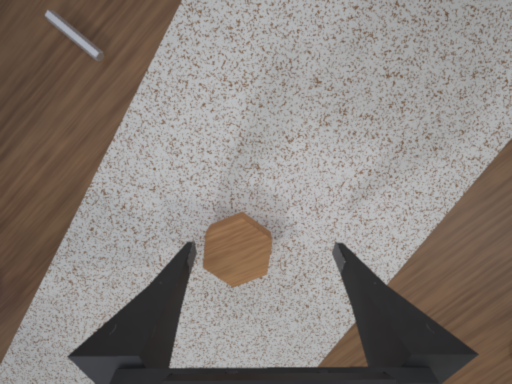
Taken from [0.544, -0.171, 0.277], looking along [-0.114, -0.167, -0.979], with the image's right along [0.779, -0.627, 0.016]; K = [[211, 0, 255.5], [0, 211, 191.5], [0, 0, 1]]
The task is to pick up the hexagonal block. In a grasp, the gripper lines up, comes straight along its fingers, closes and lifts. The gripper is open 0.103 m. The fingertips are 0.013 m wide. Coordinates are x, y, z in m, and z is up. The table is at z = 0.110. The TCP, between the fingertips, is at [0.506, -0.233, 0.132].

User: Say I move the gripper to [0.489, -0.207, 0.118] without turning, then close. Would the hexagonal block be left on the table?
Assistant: No
